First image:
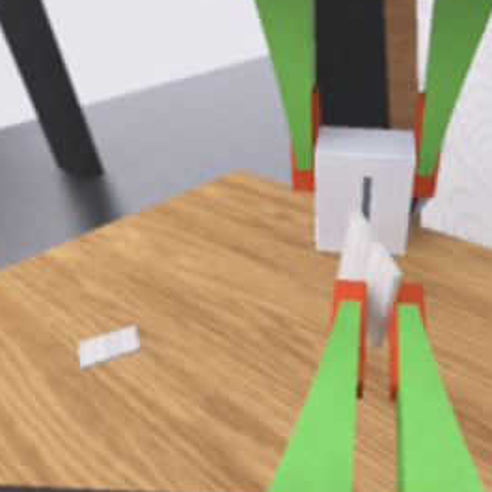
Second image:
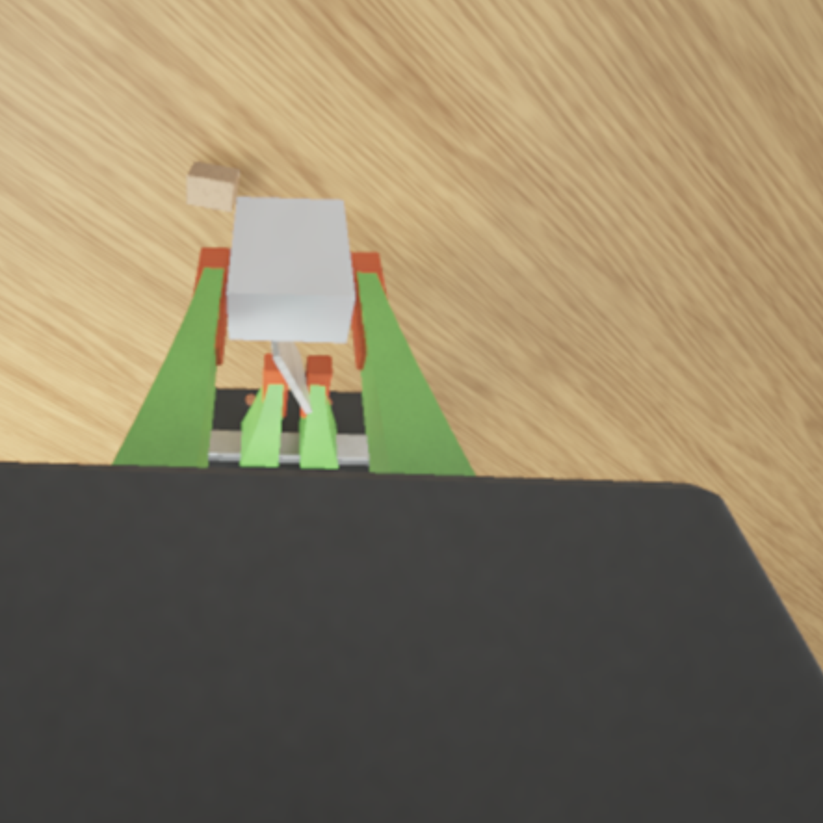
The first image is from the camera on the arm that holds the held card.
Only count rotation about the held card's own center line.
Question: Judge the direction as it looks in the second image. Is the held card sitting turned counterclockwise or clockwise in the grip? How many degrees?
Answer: 8 degrees counterclockwise
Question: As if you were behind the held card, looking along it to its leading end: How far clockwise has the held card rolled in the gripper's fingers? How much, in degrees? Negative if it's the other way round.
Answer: 8
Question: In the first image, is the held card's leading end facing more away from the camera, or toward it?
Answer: Away
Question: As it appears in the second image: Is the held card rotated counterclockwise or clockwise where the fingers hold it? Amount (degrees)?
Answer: 8 degrees counterclockwise
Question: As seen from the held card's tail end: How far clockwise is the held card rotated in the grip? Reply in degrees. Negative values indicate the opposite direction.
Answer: 8
